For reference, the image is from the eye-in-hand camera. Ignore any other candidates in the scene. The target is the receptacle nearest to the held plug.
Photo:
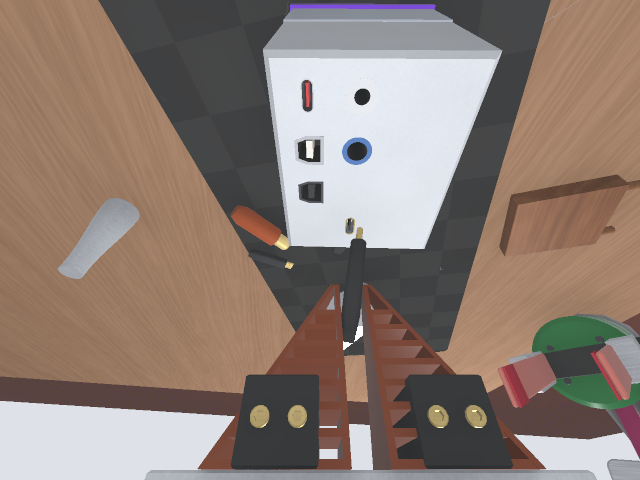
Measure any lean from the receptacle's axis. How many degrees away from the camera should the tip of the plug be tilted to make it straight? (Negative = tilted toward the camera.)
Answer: 2°
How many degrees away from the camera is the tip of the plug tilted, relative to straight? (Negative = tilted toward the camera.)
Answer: -2°
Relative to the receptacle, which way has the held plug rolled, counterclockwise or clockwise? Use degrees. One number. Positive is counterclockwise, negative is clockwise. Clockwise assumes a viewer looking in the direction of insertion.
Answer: 0
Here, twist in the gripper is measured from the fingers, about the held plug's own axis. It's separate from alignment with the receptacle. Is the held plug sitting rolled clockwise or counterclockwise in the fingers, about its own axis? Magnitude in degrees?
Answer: Counterclockwise, 1 deg
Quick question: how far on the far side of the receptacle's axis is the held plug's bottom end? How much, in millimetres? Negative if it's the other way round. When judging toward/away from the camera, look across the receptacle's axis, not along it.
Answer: -1.4
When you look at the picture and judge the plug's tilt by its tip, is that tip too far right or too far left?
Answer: The tip is too far right.
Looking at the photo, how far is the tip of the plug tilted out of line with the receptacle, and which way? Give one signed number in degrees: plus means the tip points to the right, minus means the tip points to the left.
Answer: 8°
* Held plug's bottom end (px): (359, 233)
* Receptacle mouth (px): (349, 226)
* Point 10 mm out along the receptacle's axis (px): (350, 243)
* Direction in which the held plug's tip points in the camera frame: [0.17, -0.74, 0.65]
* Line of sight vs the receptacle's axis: 44 deg
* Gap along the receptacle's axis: 6.2 mm
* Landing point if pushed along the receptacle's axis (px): (358, 223)
